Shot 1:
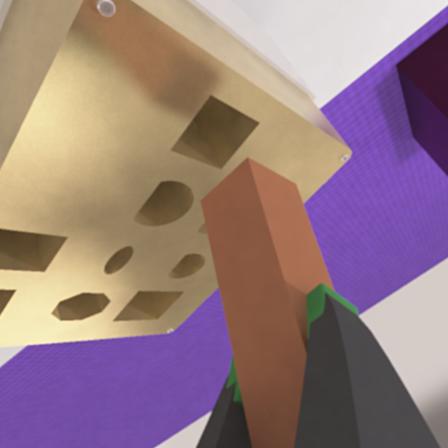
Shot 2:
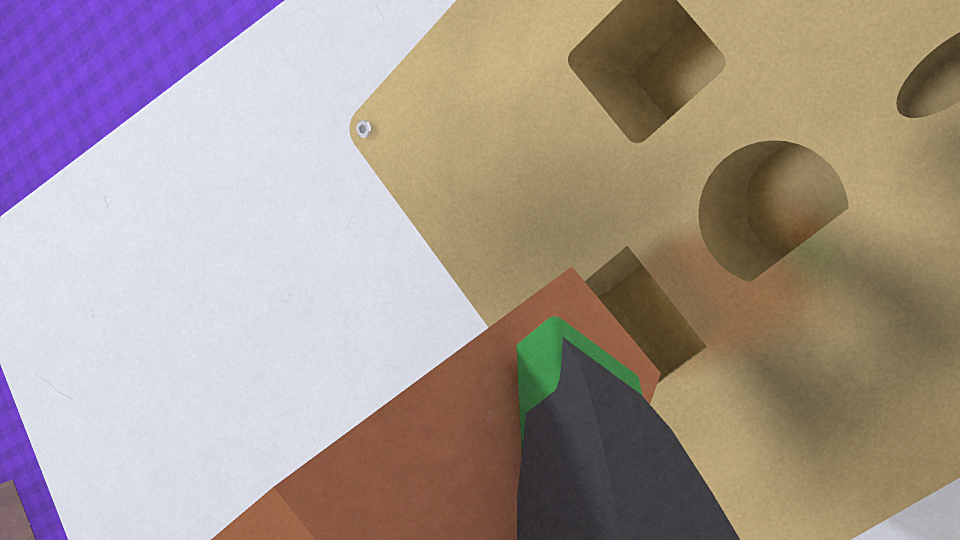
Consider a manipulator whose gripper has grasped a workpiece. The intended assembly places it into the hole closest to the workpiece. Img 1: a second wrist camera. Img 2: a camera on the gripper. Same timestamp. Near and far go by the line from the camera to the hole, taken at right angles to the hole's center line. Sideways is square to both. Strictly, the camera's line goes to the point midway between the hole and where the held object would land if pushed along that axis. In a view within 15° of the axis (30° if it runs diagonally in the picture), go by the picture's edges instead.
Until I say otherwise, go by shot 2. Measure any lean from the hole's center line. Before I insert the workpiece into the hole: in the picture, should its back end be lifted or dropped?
Lifted
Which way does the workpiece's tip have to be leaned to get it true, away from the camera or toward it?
Toward
